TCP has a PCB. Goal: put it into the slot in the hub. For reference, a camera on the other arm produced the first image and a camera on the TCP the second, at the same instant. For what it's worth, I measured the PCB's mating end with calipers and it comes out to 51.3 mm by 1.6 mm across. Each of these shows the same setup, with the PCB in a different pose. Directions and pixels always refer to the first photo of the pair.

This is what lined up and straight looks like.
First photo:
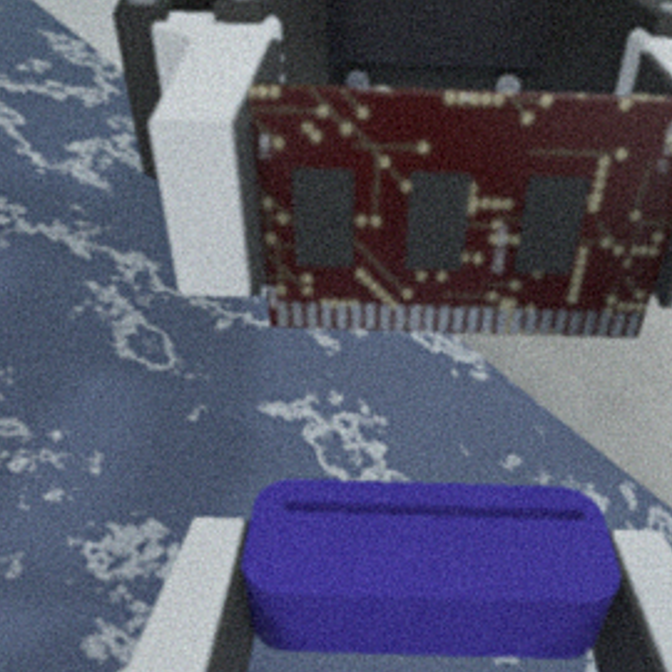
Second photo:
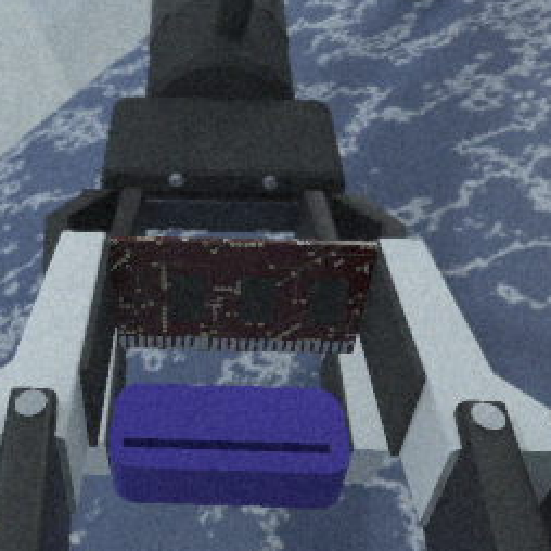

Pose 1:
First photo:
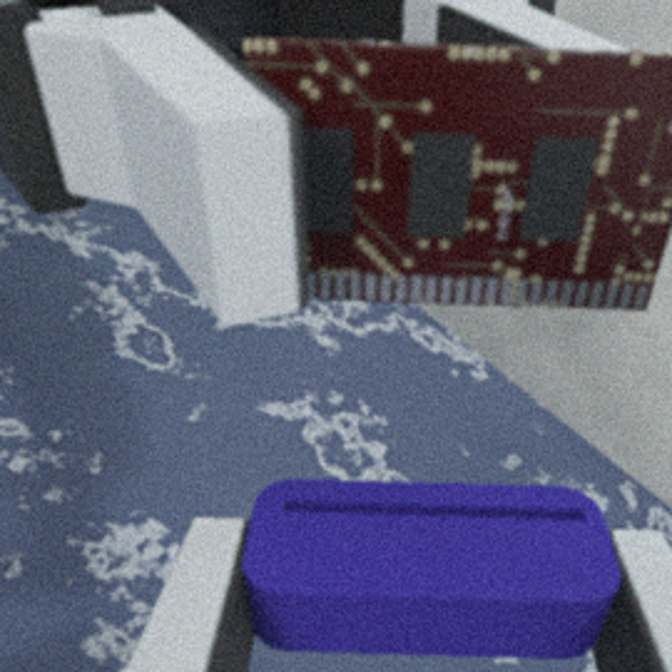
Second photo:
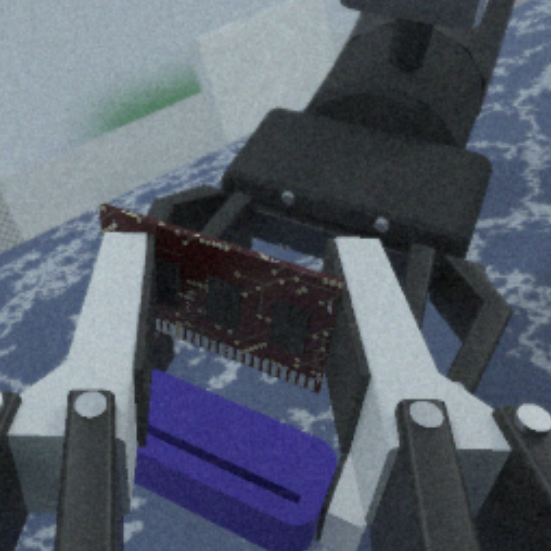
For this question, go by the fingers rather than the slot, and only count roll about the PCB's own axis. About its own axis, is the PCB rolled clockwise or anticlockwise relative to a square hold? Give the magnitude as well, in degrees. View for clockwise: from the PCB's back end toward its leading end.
Clockwise, 27 deg
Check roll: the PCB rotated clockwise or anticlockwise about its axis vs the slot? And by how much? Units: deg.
0 deg
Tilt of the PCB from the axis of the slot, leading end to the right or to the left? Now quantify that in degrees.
0 deg
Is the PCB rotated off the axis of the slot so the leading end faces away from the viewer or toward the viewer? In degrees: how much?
0 deg
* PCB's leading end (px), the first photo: [456, 302]
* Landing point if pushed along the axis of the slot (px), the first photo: [433, 510]

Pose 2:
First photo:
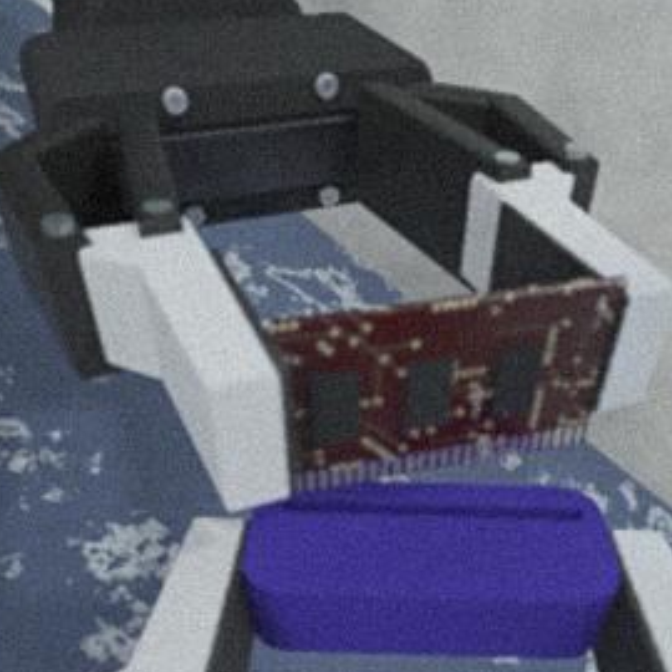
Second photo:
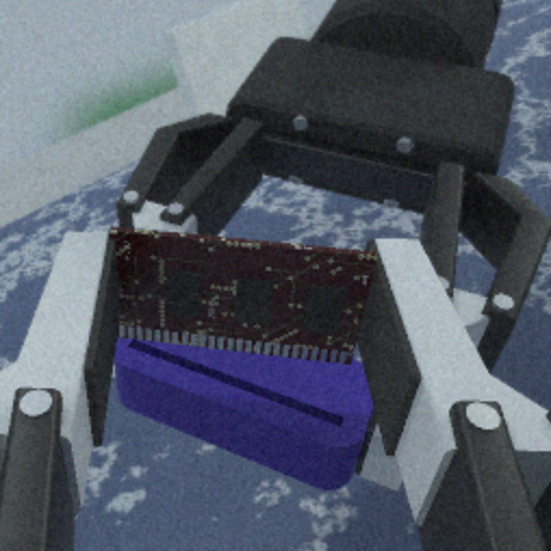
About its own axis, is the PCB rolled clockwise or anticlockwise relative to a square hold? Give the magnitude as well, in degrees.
Clockwise, 7 deg
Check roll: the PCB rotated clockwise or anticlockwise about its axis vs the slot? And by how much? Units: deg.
Anticlockwise, 17 deg
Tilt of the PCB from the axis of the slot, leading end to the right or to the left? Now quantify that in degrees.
0 deg
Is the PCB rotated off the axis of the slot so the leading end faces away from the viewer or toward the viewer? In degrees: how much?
0 deg
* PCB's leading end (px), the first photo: [439, 465]
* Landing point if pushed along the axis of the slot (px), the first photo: [434, 510]

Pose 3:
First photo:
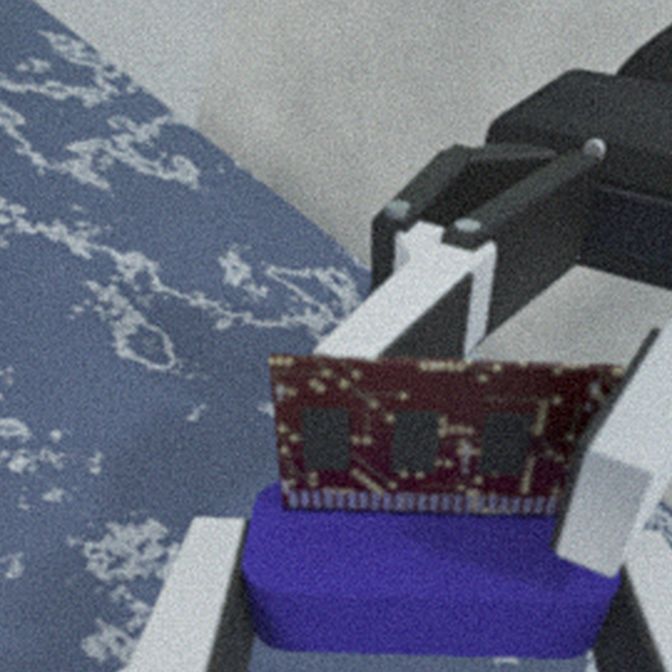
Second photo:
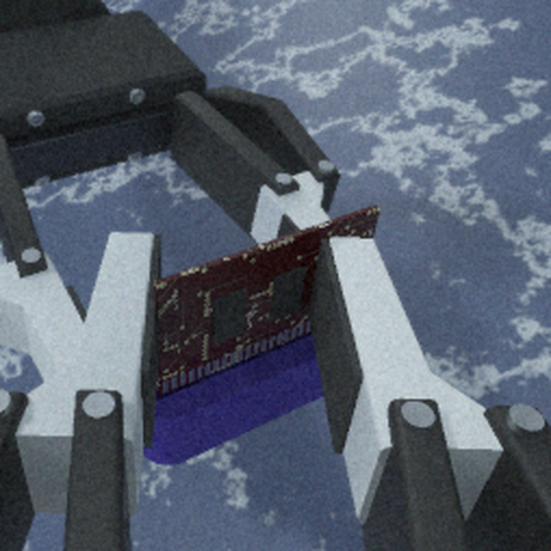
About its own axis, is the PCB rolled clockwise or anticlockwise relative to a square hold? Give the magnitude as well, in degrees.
Anticlockwise, 30 deg
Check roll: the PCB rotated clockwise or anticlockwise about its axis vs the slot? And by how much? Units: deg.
0 deg
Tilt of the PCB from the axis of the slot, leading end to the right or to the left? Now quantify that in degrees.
0 deg
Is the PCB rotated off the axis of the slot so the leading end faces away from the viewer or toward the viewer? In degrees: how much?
0 deg
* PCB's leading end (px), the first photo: [430, 508]
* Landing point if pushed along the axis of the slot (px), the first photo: [430, 510]
